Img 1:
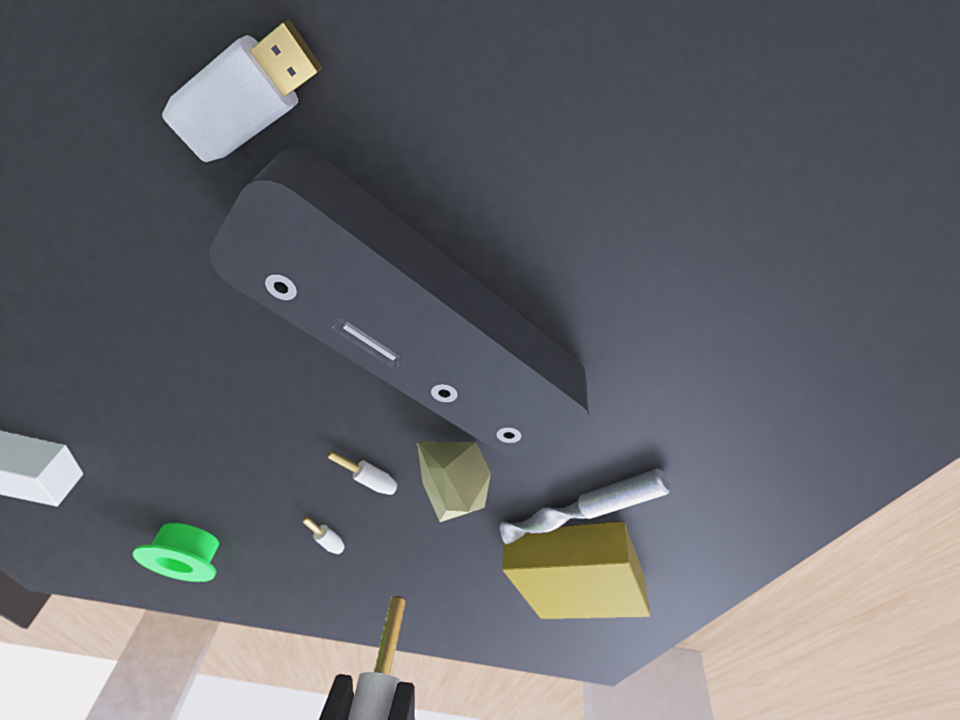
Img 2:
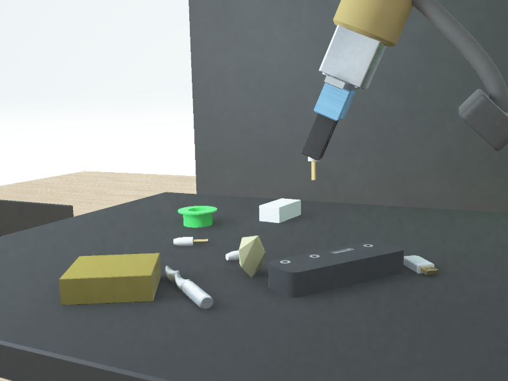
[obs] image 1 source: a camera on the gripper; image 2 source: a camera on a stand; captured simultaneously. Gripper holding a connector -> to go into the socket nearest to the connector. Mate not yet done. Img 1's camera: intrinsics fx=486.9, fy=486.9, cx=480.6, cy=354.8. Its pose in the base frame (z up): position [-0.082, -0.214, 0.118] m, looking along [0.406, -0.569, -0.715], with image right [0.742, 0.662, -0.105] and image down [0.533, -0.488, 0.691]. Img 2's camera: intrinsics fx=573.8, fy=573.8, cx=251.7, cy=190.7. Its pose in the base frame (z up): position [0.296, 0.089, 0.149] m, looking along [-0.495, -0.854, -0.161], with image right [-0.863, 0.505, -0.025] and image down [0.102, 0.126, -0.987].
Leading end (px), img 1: (398, 598)
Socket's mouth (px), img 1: (444, 393)
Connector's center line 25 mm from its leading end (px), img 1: (372, 714)
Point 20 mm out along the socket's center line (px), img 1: (434, 437)
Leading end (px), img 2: (313, 180)
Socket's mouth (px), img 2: (314, 256)
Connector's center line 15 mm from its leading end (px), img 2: (313, 164)
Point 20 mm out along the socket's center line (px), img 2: (314, 235)
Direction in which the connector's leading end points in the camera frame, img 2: [0.02, 0.99, 0.16]
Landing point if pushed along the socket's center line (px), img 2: (314, 255)
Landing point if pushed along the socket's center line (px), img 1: (442, 393)

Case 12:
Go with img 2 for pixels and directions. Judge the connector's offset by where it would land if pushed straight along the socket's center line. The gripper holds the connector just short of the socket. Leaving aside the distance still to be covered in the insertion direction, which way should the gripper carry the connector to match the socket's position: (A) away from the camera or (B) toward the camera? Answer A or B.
B
